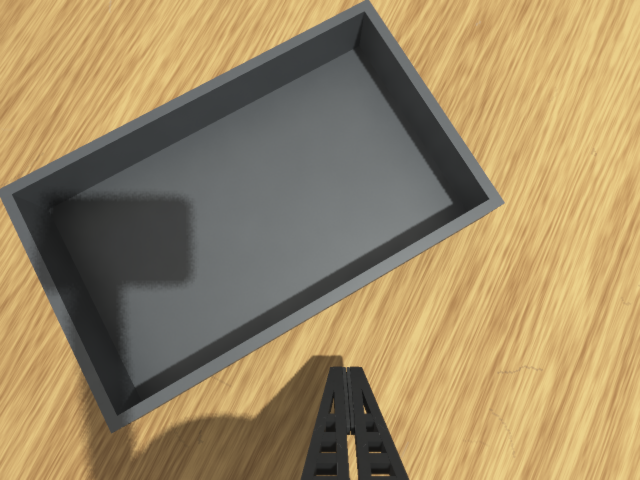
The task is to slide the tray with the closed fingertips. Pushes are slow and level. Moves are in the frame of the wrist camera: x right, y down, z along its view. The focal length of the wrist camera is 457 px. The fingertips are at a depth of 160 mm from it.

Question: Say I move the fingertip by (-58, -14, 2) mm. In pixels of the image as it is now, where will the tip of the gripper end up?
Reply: (181, 329)

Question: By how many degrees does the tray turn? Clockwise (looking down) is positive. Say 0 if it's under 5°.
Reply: 15
